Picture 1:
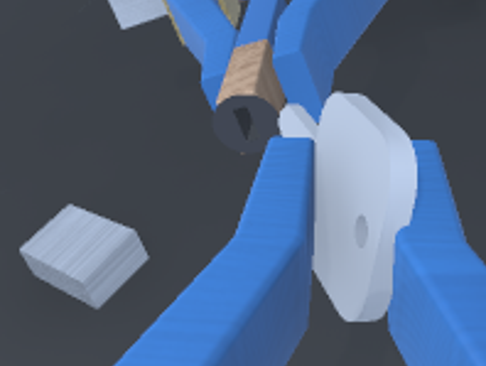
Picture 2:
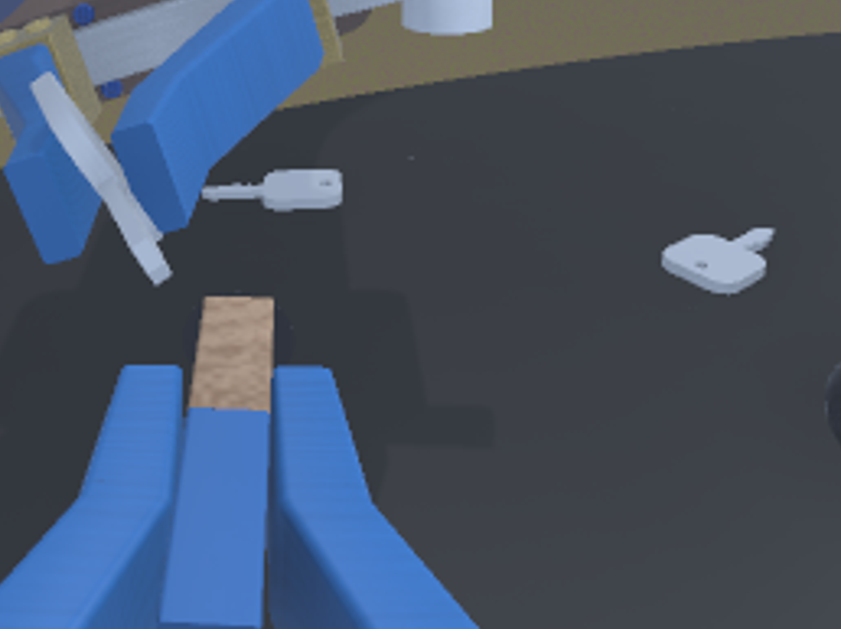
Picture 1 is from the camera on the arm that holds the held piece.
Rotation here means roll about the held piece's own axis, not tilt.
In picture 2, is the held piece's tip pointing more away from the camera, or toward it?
toward
